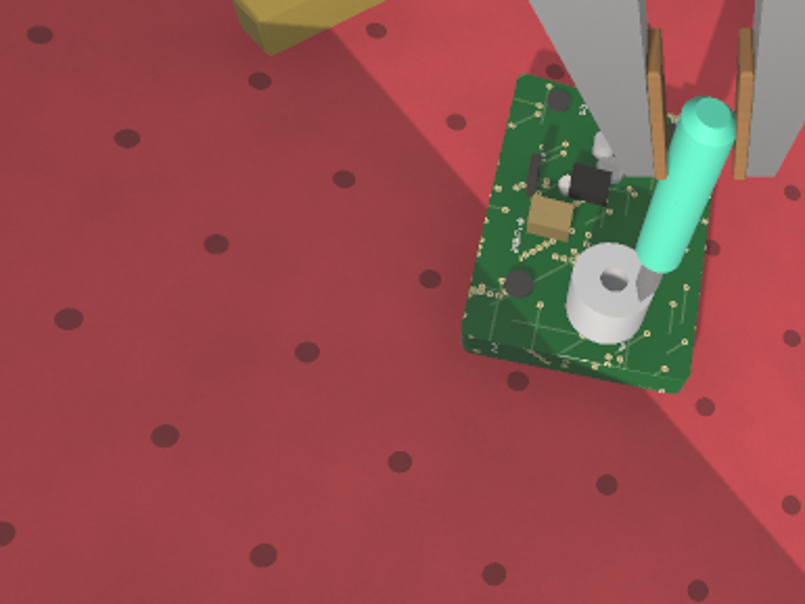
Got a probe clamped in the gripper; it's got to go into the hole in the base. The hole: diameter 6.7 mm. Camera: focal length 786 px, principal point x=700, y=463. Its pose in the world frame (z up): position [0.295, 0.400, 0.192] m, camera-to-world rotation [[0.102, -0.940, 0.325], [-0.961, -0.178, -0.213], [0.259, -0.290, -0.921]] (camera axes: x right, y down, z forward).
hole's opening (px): x=614, y=279
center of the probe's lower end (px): x=640, y=300
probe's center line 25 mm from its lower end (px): x=662, y=243
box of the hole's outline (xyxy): [600, 267, 627, 291]

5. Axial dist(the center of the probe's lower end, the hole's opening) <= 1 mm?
yes
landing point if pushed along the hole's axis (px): x=640, y=300

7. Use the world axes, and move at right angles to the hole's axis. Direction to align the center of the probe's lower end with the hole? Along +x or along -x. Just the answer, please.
+x

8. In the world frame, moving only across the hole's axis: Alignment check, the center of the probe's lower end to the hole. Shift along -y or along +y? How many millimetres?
+y, 7 mm

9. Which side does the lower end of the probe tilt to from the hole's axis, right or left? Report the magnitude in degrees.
0.0 degrees

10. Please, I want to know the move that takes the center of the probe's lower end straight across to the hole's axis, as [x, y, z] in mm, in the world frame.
[4.1, 6.9, 0.0]

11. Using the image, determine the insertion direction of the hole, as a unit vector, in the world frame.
[0.00, 0.00, -1.00]

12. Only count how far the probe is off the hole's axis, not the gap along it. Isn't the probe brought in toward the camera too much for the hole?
Yes

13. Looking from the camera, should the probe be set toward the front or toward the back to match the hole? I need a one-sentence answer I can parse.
It should be set toward the back.
